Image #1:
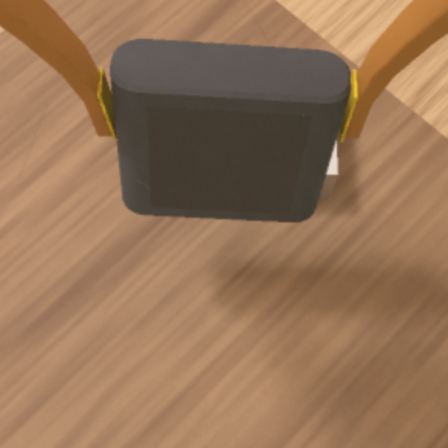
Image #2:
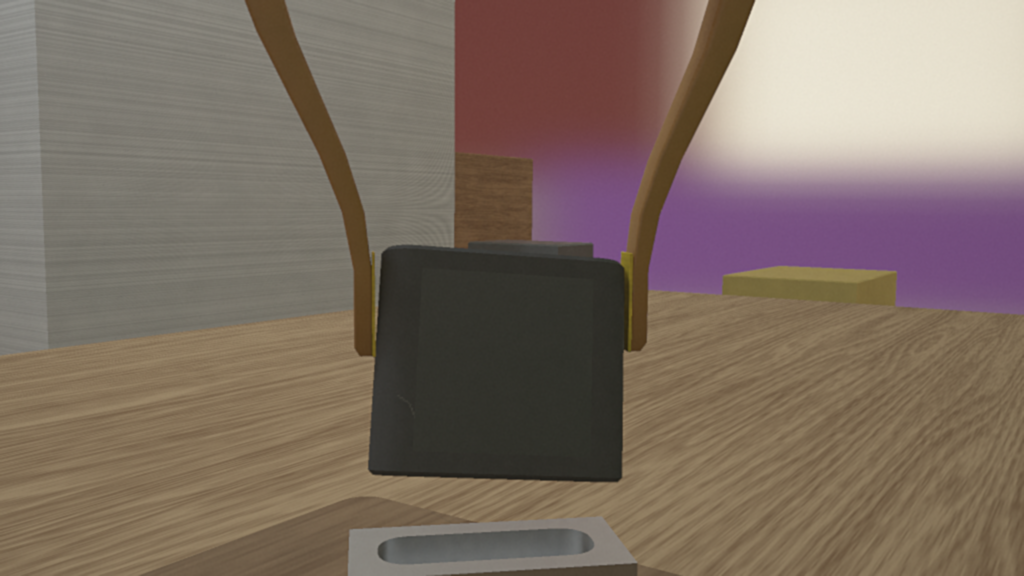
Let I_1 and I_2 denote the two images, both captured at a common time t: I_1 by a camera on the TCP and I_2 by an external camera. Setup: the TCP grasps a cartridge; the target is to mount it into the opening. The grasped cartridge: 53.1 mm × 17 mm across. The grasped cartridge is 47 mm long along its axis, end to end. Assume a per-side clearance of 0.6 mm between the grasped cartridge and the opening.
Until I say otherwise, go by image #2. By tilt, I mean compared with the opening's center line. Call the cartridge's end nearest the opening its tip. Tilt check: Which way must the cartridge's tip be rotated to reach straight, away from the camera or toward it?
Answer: The tip must be rotated 16° away from the camera.

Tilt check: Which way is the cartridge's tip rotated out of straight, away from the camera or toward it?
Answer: The tip is rotated 16° toward the camera.

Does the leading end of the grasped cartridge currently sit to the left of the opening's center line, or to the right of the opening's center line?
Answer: right

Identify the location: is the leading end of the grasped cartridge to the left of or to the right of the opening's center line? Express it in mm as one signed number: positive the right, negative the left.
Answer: 1.9

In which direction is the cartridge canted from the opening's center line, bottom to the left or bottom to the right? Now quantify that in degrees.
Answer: 2 degrees left

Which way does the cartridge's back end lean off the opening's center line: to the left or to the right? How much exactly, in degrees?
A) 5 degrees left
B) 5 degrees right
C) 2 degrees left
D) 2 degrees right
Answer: D

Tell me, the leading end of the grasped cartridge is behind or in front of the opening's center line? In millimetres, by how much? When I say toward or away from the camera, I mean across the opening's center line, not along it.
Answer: 34.9 mm in front
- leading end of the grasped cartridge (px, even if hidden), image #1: [219, 196]
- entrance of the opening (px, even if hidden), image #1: [232, 129]
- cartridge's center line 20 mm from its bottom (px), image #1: [224, 148]
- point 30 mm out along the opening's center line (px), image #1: [232, 81]
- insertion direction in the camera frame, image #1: [0.00, 0.34, 0.94]
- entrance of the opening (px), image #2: [487, 545]
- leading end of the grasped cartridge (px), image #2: [495, 478]
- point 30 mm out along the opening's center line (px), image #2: [487, 428]
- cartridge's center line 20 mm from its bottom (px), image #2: [499, 382]
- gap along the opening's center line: 28.2 mm
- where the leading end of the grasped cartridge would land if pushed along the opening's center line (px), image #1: [221, 228]
